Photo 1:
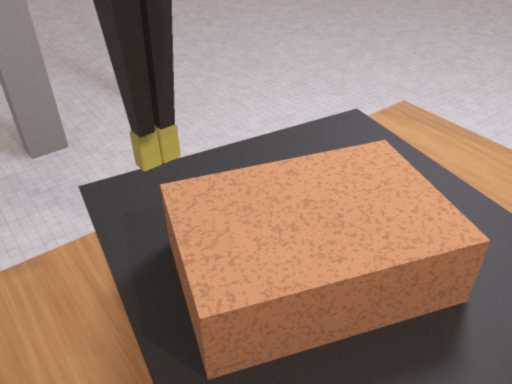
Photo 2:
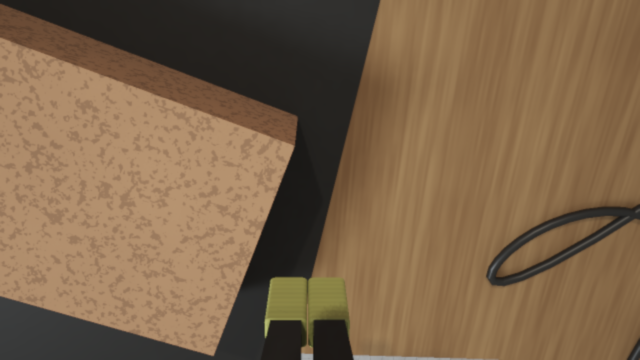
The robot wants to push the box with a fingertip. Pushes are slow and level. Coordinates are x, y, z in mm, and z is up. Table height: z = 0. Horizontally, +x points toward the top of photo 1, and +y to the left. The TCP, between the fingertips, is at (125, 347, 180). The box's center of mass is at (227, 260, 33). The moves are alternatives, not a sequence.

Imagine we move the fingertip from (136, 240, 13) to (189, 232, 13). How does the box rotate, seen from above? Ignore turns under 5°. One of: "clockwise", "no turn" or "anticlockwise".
anticlockwise

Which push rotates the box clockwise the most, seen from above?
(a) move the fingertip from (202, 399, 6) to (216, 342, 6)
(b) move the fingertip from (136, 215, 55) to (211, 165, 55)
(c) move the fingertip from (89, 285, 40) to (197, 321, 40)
(c)

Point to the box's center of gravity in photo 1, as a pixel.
(310, 241)

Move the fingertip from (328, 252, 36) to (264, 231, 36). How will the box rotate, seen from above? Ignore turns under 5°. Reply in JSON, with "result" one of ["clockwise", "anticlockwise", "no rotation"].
{"result": "clockwise"}

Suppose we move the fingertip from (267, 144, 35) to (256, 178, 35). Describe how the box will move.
It slides along with almost no turn.

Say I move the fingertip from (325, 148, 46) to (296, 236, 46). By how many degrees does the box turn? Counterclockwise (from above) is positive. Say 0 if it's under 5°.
17

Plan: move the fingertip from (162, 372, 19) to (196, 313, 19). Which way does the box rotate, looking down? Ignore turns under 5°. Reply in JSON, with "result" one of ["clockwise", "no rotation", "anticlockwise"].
{"result": "no rotation"}

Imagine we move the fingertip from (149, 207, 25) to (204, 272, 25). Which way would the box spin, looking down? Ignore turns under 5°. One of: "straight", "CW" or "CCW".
CW

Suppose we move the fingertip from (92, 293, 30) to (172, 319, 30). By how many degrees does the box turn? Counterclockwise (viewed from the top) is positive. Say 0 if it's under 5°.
-16

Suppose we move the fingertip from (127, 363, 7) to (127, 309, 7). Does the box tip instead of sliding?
No.
